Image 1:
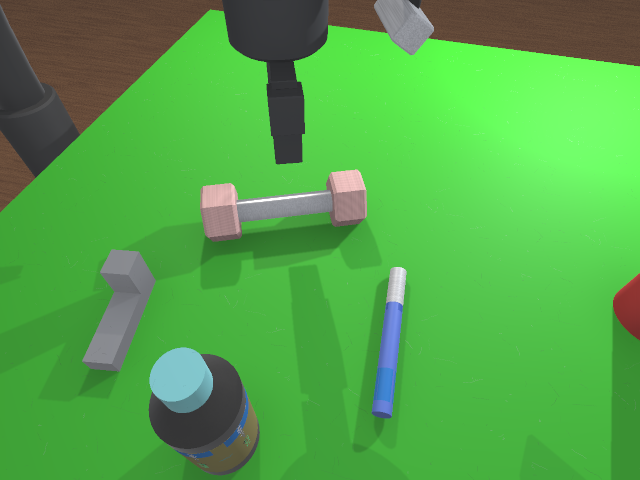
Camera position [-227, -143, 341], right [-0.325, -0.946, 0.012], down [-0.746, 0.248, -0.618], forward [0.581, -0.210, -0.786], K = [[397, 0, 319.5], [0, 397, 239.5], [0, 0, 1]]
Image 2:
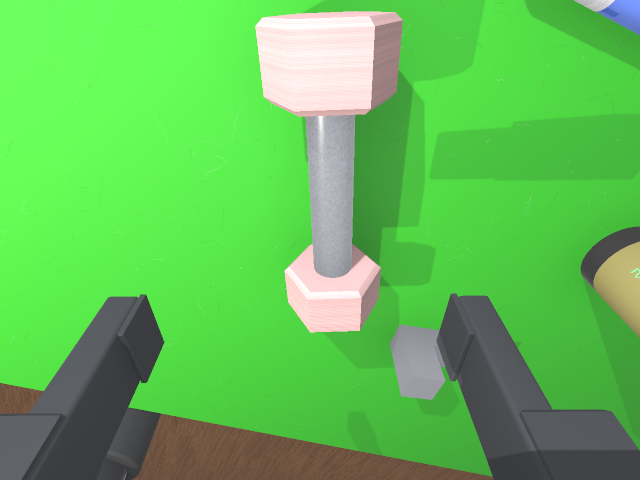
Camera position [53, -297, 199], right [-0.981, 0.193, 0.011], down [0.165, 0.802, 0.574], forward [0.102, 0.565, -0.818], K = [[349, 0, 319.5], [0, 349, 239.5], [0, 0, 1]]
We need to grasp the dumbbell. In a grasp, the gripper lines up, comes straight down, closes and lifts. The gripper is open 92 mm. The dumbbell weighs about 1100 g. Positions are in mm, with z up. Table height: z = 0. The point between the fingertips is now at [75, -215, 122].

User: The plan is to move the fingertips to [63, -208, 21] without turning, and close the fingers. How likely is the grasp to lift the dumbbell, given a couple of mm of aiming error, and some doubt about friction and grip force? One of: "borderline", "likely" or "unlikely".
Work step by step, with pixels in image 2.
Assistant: Open fingertips: [248, 188] and [410, 188]
Their height above the table: 21 mm
Way in: clear.
The fingers overlap it by 18 mm from their tips.
Width at the pads: 24 mm
Once gripped, the pads press on it head-on.
Weight: about 1100 g
Center of mass: [331, 195], 1 mm horizontally from the middle of where it's gripped
The pads can hold that.
Answer: likely
